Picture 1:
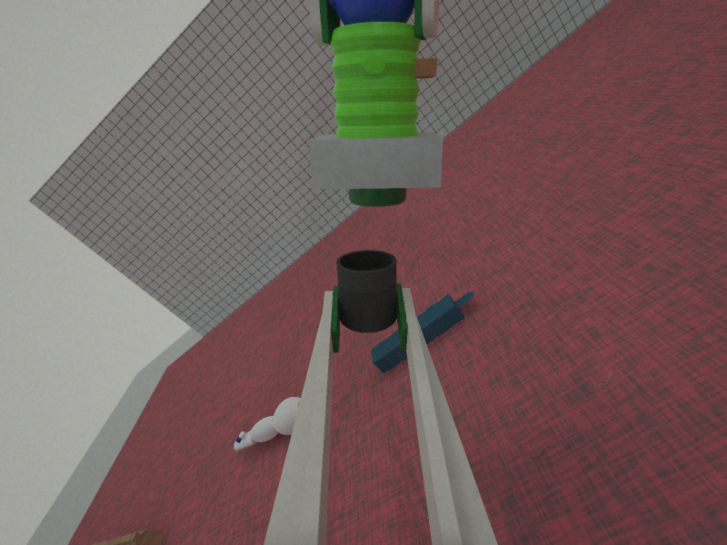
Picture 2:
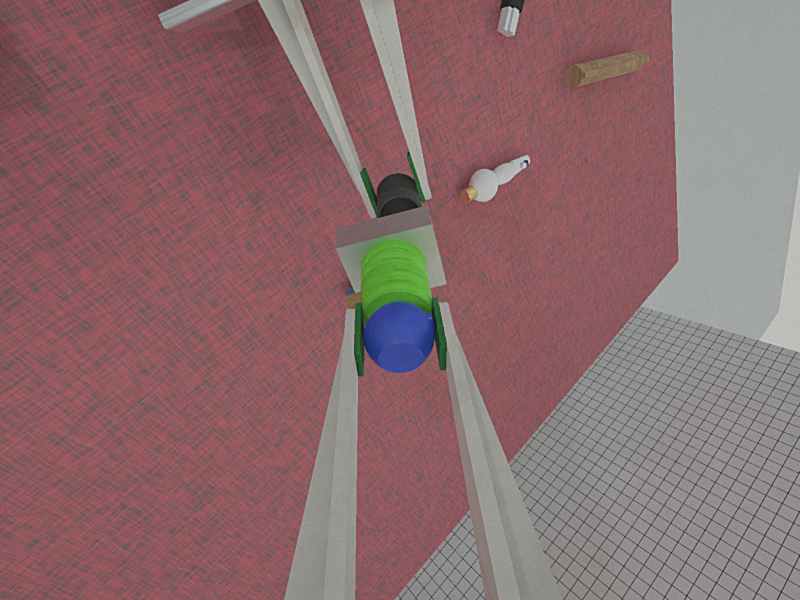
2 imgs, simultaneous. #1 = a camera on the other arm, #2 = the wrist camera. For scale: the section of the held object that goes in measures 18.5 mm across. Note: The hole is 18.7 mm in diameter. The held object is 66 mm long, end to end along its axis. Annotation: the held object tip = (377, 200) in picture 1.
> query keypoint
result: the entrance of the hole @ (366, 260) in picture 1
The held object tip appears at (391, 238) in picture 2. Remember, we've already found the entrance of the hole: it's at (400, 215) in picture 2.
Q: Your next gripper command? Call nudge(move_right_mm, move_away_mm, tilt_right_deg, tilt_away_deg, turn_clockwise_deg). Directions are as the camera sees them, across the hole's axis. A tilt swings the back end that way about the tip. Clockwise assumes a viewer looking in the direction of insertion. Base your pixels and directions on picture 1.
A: nudge(-4.4, 3.4, 0, -2, 0)
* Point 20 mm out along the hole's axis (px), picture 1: (364, 204)
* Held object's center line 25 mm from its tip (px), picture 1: (376, 118)
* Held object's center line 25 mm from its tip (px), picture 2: (394, 275)
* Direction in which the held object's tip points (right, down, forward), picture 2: [-0.06, -0.67, 0.74]
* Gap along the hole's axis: 22 mm
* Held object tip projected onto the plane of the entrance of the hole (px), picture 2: (389, 212)
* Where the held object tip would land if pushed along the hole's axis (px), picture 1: (378, 263)
